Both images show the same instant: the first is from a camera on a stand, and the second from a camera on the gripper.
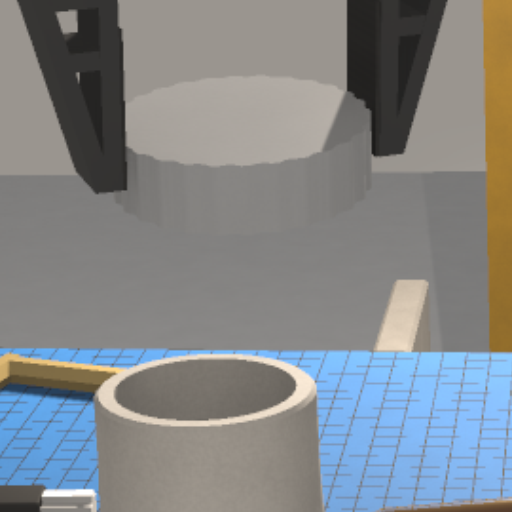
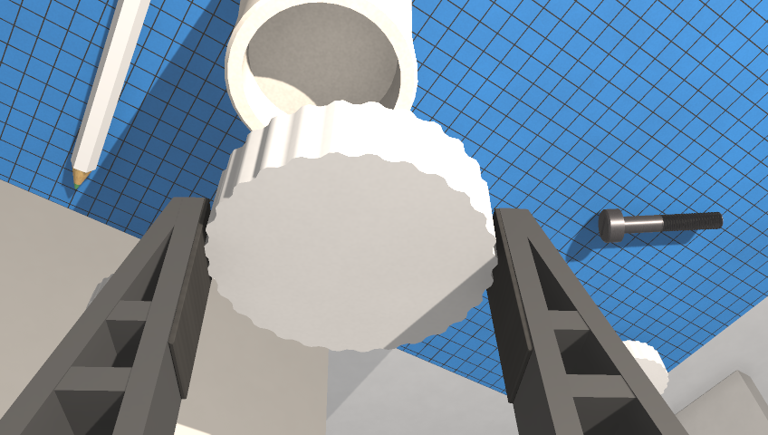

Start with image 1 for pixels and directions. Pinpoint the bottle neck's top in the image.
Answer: (204, 388)
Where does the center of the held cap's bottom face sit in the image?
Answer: (241, 183)
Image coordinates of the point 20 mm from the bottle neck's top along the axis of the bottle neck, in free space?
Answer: (199, 284)
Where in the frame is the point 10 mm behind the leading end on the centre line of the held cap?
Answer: (239, 131)
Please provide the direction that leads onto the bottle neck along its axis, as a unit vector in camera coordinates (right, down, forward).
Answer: [0.06, 0.97, 0.23]
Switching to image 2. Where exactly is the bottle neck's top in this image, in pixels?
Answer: (321, 81)
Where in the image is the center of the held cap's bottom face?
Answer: (354, 213)
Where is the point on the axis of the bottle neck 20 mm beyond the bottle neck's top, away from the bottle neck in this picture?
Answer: (318, 126)
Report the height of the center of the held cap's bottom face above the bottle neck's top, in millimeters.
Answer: 39.2
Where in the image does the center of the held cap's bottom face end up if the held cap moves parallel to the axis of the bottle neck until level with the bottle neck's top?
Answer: (353, 108)
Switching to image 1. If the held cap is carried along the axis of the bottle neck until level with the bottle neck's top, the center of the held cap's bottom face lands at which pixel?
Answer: (252, 392)
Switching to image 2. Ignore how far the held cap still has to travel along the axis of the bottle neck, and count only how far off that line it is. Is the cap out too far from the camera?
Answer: Yes
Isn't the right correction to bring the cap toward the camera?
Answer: Yes
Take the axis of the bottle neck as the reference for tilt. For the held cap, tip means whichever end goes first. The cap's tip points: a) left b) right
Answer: b
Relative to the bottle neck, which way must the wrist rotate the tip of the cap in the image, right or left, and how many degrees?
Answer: Left, 2 degrees
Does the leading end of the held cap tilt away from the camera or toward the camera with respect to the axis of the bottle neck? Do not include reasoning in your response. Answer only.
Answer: toward
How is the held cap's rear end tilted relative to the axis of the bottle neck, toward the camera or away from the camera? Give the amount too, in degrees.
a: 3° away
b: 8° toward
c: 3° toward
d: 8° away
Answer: d
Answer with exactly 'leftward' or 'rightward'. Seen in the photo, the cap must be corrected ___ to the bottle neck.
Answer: leftward
